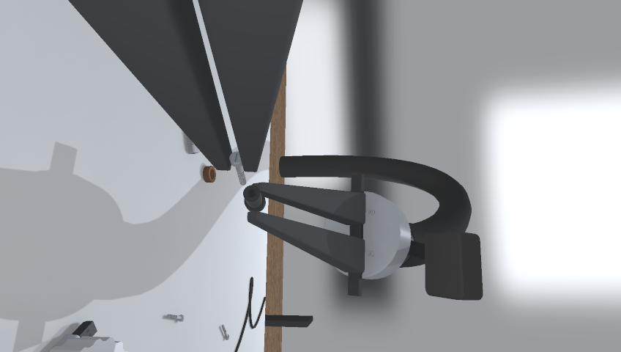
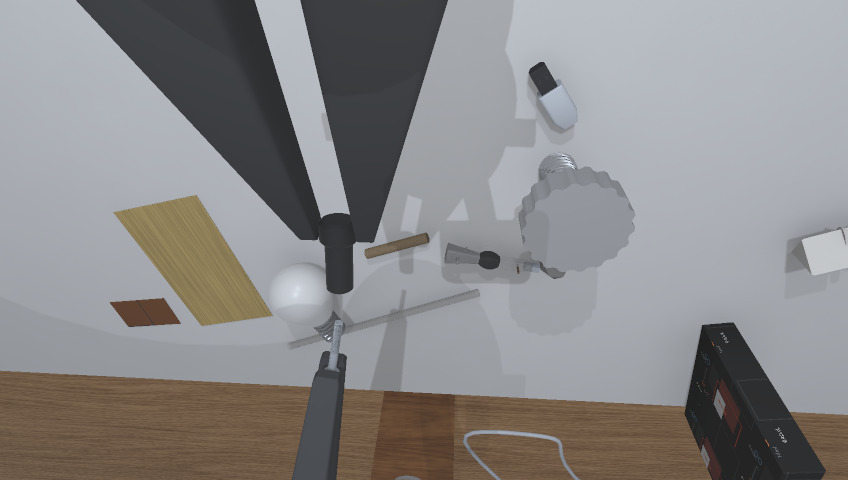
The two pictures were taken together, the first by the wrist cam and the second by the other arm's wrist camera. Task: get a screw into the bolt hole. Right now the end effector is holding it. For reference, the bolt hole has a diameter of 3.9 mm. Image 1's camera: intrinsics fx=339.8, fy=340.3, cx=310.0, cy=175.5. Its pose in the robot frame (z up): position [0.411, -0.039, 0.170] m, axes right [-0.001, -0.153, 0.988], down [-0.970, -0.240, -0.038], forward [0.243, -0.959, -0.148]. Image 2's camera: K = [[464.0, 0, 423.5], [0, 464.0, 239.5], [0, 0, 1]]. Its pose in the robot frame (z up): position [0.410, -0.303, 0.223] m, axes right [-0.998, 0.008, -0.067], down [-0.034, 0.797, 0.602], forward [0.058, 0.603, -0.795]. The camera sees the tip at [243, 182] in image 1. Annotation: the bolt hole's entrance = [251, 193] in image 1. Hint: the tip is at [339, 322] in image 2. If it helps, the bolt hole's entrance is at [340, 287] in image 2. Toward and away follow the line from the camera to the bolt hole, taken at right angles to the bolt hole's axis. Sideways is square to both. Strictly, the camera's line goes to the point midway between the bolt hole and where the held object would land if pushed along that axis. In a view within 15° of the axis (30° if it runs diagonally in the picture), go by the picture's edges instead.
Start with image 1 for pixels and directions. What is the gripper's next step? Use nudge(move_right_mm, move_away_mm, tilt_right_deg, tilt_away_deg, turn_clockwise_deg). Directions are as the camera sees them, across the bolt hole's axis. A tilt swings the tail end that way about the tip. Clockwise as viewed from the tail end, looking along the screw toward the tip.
nudge(1.6, -2.3, -4, -8, 0)
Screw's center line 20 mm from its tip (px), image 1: [237, 162]
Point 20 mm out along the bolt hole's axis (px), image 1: [247, 182]
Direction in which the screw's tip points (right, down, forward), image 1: [-0.07, 0.43, 0.90]
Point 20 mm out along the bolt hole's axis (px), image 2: [341, 338]
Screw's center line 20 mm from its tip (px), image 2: [332, 367]
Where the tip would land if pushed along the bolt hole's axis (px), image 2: [337, 283]
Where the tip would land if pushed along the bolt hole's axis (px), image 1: [246, 190]
